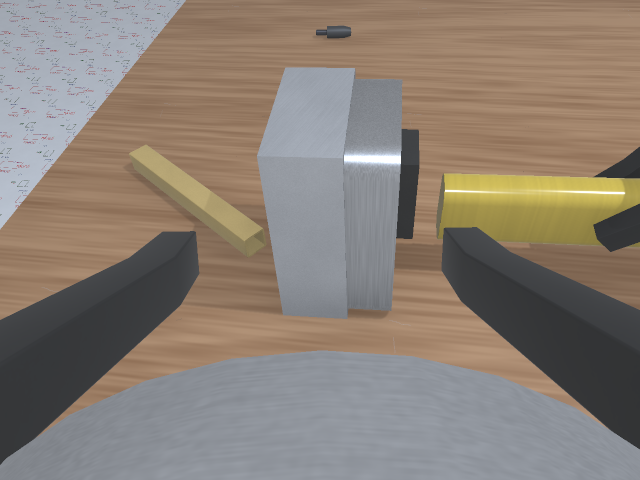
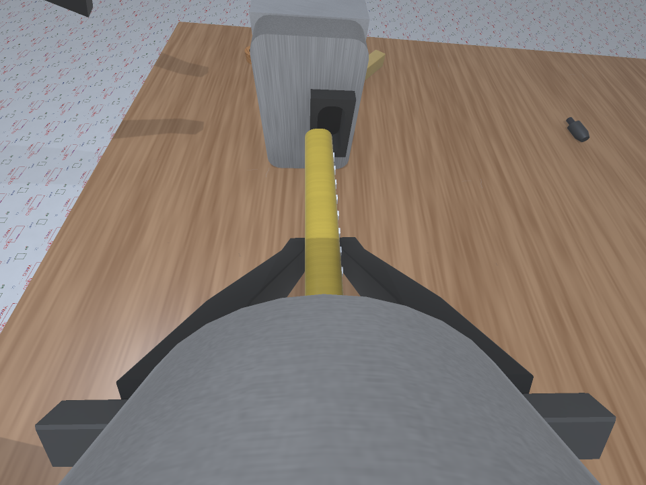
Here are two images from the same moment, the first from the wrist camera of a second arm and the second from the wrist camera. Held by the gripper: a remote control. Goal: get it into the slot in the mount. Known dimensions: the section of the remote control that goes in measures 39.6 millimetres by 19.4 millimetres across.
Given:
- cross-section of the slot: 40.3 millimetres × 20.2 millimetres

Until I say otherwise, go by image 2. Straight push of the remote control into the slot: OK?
No. Twist the remote control 4 degrees clockwise, as seen from its back end. Shift the remote control 9 mm right and 6 mm closer to the camera. Then guide it straight in.

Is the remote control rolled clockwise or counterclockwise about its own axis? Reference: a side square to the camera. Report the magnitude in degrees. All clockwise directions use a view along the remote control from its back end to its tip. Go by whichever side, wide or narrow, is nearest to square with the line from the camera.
0 degrees

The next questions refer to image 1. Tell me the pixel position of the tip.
(440, 207)

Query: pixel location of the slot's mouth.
(415, 185)

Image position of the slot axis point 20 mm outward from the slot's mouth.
(453, 186)

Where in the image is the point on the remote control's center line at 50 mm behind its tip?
(537, 210)

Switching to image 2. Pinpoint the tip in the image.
(318, 151)

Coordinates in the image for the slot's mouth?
(330, 131)

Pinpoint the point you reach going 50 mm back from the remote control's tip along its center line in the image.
(320, 205)

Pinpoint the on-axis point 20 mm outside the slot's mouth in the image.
(331, 150)

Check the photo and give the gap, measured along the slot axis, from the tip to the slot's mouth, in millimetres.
13 mm

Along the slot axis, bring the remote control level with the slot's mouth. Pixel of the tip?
(318, 138)

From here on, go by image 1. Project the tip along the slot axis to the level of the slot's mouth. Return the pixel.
(414, 206)

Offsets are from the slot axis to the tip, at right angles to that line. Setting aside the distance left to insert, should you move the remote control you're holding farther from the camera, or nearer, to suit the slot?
Farther

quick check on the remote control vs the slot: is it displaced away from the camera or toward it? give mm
toward the camera, 2 mm
